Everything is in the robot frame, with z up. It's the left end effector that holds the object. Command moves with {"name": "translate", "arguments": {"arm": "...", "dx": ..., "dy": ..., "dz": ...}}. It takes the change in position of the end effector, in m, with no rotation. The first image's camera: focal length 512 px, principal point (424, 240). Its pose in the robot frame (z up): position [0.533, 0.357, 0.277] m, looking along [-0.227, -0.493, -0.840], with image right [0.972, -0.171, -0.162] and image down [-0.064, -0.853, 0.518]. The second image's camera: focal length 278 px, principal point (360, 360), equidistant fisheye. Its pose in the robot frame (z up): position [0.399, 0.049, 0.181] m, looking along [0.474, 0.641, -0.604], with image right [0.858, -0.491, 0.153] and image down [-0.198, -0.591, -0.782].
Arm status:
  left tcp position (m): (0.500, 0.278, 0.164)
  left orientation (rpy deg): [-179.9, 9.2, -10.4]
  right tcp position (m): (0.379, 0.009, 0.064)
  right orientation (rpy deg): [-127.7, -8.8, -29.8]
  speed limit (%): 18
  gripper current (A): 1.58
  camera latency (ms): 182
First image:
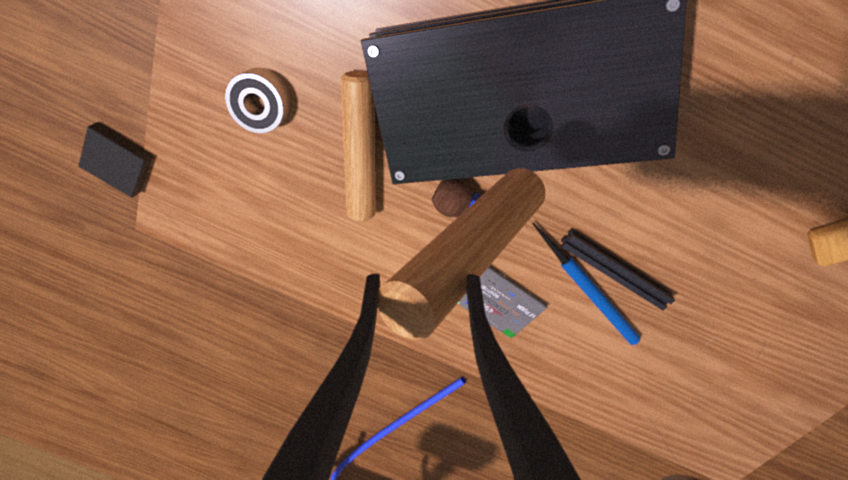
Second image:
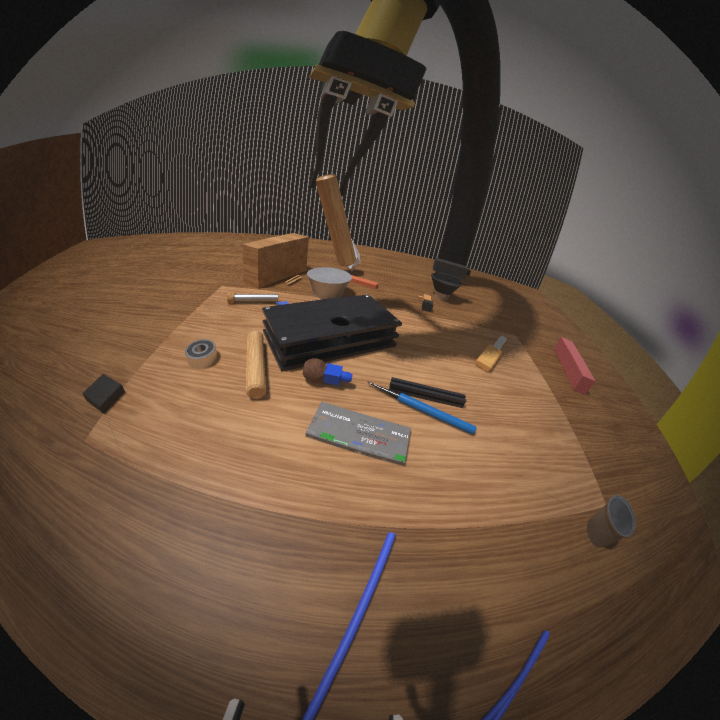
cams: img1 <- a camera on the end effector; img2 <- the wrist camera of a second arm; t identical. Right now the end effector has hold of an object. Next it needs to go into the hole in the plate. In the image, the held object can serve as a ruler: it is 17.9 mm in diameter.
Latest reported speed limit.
18%
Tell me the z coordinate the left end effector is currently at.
0.164
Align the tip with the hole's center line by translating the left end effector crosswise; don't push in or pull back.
{"name": "translate", "arguments": {"arm": "left", "dx": 0.002, "dy": 0.001, "dz": 0.000}}
